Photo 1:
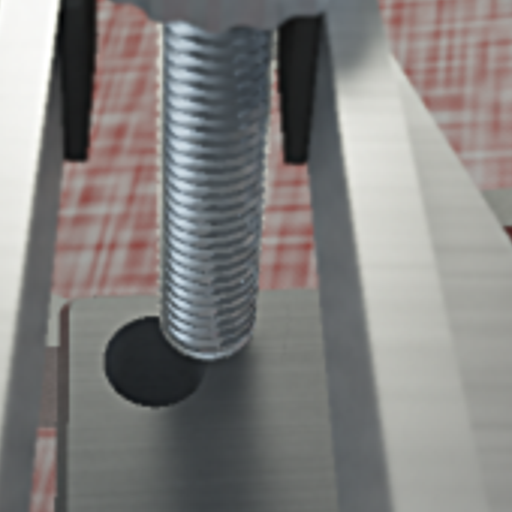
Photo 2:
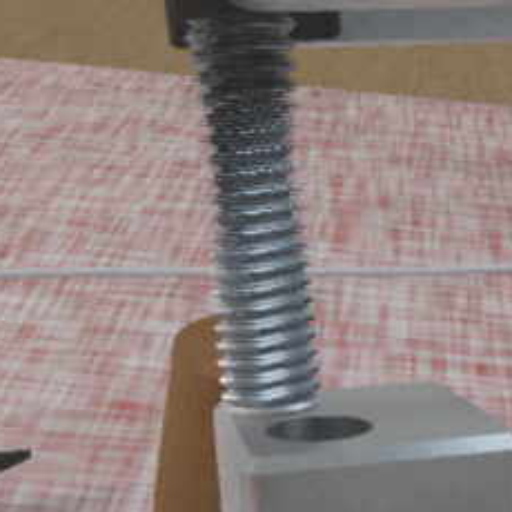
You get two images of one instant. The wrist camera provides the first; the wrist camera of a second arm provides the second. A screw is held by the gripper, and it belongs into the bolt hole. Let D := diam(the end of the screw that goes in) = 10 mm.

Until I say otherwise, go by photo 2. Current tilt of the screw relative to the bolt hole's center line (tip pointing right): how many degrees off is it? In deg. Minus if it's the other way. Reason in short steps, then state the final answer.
Tip at [273, 406]
30 mm back along its center line: [244, 70]
If it were straight, that would be at [249, 70]
The difference has a component of 5.4 px left
At about 11.45 px/mm, that's 5.4 / 11.45 = 0.5 mm
Its tail end leans asin(0.5 / 30) = 1° that way, so its tip points right
Final answer: 1
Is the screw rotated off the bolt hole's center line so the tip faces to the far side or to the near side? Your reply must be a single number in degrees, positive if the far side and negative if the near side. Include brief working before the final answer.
If it were straight, the screw would be seen about 78° from end-on
It's seen about 77° from end-on
Its tail end leans 78 - 77 = 1° to the near side, so its tip points to the far side
Final answer: 1
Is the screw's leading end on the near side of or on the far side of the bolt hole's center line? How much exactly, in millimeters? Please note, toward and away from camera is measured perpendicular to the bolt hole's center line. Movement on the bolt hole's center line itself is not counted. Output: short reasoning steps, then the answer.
Photo 2: tip at [273, 406], bolt hole at [319, 428]
Photo 1: tip at [207, 319], bolt hole at [155, 360]
Let g be the gap along the axis, d the offset away from photo 2's camera, and s the offset to the right in photo 2
s ≈ -4.3 mm
In photo 2 it looks 2.4 mm out along the axis: 0.97 g + 0.23 d + 0.01 s = 2.4
In photo 1 it looks 5.2 mm across the axis (right is positive): 0.99 d - 0.1 s = 5.2
Solving: g = 1.4 mm, d = 4.8 mm
Final answer: far side, 4.8 mm
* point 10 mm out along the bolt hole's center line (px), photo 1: [156, 298]
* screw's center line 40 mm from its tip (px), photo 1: [218, 20]
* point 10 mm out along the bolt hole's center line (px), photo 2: [313, 320]
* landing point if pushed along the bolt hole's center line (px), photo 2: [274, 419]
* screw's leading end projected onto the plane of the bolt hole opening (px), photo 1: [207, 327]
